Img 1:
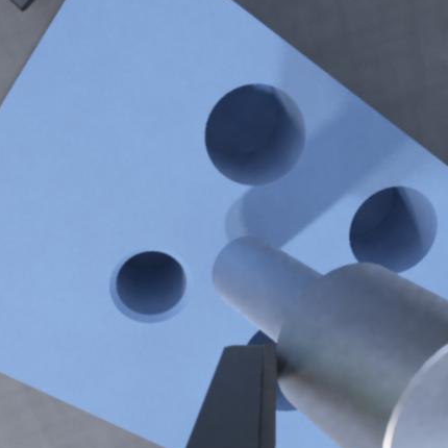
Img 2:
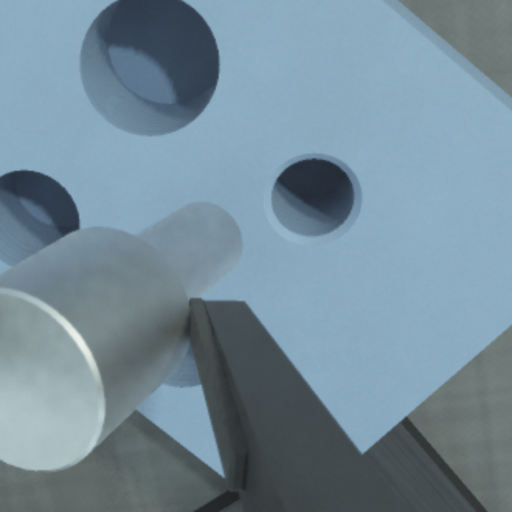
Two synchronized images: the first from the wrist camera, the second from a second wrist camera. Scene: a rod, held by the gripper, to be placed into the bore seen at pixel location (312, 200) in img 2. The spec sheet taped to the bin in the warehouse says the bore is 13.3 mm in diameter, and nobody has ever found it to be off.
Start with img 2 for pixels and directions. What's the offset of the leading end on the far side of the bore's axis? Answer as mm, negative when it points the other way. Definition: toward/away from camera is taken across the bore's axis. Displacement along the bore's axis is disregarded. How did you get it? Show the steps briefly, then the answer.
Img 2: leading end at (204,240), bore at (312,200)
Img 1: leading end at (244,270), bore at (151,285)
Let g be the gap along the axis, d the offset away from img 2's camera, and s the offset to the right in img 2
s ≈ -15.9 mm
In img 2 it looks 6.3 mm out along the axis: 0.3 g + 0.94 d + 0.15 s = 6.3
In img 1 it looks -0.4 mm out along the axis: 0.4 g - 0.91 d - 0.13 s = -0.4
Solving: g = 8.6 mm, d = 6.5 mm
So: 6.5
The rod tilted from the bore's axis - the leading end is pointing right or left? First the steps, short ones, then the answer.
Leading end at (204,240)
50 mm back along its center line: (41,363)
If it were straight, that would be at (162,382)
The difference has a component of 125.1 px left
At about 8.25 px/mm, that's 125.1 / 8.25 = 15.2 mm
Its back end leans asin(15.2 / 50) = 18° that way, so its leading end points right
So: Right
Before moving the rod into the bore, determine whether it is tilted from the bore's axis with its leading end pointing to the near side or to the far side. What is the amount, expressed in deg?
2° to the near side
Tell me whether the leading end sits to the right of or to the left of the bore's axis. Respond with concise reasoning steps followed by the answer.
Leading end at (204,240), bore at (312,200)
Gap along the axis ≈ 8.6 mm
Pushed straight in, it lands at (209,223)
Its miss has a component of 97.2 px left
Scale that way ≈ 6.11 px/mm
Offset = 97.2 / 6.11 = 15.9 mm
So: Left
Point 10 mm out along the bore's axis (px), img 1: (155,308)
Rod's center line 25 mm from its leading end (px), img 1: (320,323)
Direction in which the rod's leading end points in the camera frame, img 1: [-0.51, -0.31, 0.80]
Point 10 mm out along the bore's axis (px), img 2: (311,219)
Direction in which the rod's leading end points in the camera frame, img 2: [0.51, -0.38, 0.78]
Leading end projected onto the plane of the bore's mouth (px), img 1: (236,253)
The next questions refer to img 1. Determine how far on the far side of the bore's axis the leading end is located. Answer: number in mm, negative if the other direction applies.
-1.5
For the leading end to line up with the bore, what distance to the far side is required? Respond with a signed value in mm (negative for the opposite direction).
1.5
